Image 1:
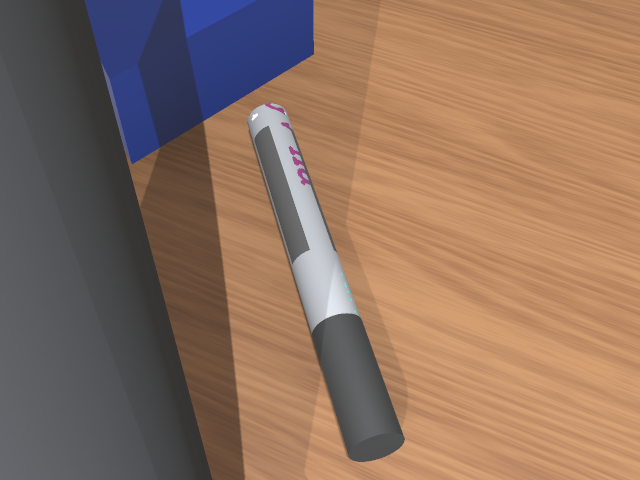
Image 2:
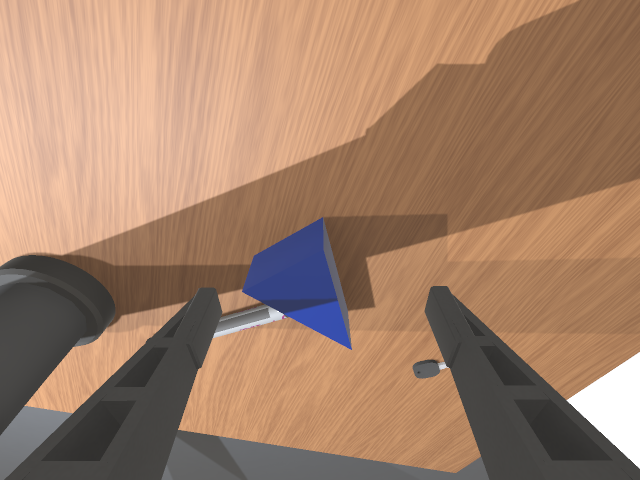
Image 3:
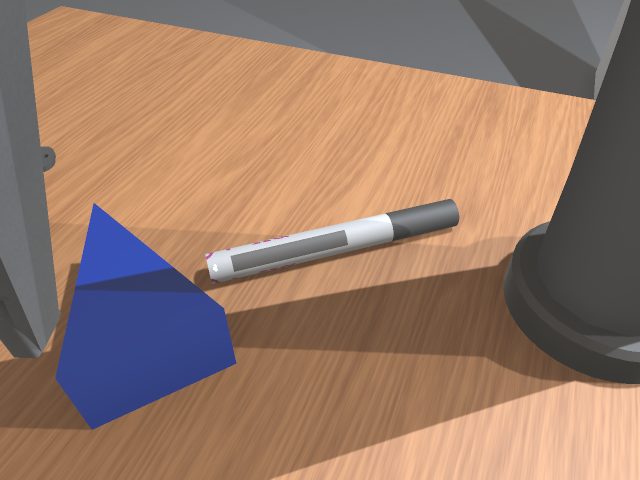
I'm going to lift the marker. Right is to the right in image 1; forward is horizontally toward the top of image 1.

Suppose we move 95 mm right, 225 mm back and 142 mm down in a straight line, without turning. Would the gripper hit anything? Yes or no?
Yes
